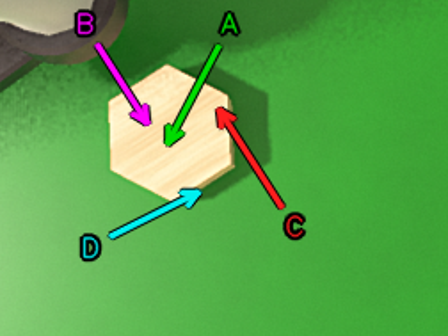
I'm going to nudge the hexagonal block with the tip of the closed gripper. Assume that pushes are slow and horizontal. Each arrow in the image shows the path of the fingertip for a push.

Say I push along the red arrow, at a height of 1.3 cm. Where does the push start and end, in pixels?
From [281, 206] to [219, 110]

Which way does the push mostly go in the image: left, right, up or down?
up

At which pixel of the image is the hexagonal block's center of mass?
[172, 134]

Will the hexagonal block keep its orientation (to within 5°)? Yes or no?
No
